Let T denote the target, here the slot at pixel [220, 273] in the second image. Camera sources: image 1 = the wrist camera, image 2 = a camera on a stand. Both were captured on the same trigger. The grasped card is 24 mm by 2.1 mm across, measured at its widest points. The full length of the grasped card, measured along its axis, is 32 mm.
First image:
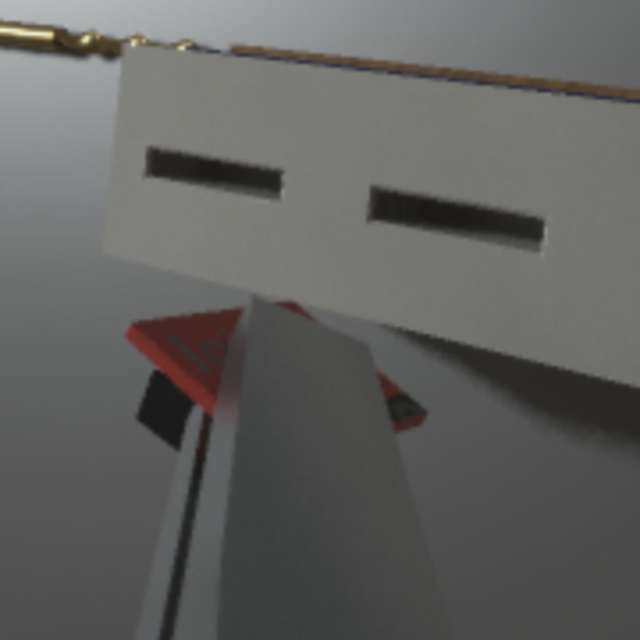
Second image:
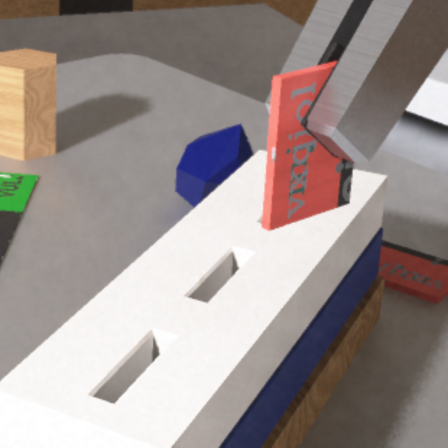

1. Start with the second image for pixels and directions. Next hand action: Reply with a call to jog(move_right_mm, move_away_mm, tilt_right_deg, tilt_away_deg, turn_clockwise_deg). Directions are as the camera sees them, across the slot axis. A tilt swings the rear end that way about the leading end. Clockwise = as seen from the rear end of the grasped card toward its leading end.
jog(-16.6, 6.6, 0, -1, -23)
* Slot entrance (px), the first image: x=453, y=220
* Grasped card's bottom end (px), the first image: x=355, y=360
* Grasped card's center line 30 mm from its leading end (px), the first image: x=209, y=392
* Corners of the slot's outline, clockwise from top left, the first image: x=374, y=189, x=544, y=219, x=539, y=253, x=370, y=220
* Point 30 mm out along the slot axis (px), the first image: x=330, y=227
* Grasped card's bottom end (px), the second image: x=306, y=215
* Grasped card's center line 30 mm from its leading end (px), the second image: x=319, y=76
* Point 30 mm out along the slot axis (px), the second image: x=229, y=146
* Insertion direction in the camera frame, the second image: [0.01, 0.94, 0.33]
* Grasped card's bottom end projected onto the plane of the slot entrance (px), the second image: x=298, y=296
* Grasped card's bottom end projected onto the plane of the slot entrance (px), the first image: x=429, y=345
